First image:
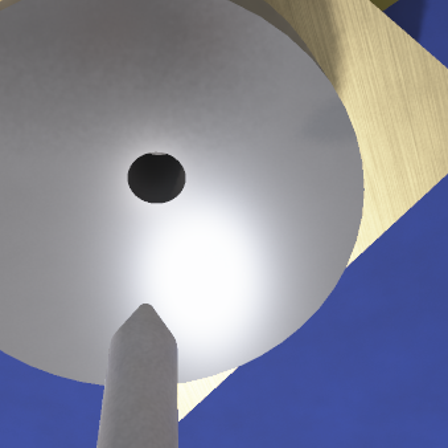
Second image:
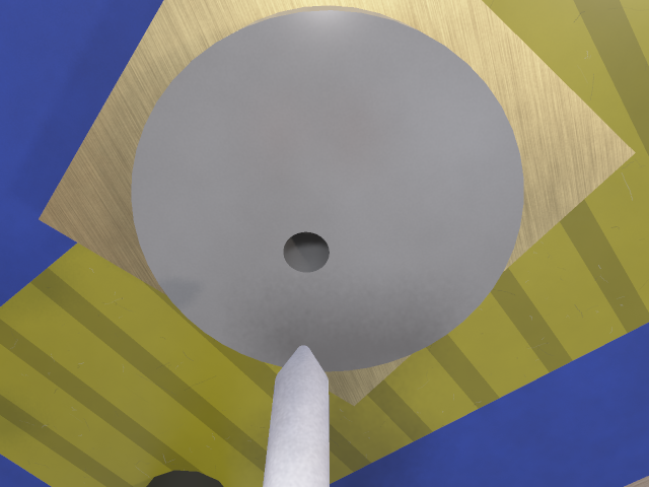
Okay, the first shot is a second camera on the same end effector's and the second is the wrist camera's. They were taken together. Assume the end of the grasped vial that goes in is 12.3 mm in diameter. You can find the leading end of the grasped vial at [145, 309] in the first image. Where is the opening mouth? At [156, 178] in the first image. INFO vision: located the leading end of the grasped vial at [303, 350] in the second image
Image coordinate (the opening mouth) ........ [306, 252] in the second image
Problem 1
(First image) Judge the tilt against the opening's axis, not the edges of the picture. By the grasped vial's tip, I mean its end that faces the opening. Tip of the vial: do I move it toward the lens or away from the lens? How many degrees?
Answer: Toward the lens, 2°

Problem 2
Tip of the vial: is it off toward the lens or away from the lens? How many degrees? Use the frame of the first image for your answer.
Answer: Away from the lens, 2°

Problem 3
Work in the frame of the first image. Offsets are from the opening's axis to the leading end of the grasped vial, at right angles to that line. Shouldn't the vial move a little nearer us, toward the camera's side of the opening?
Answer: Yes
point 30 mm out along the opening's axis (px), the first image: [153, 241]
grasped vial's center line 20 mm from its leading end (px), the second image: [300, 413]
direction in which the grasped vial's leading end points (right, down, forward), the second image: [0.00, -0.50, 0.87]
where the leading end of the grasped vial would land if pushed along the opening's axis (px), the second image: [309, 250]
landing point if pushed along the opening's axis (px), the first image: [152, 181]

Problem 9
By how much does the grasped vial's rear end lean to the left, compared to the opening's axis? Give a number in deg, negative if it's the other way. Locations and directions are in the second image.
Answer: 0
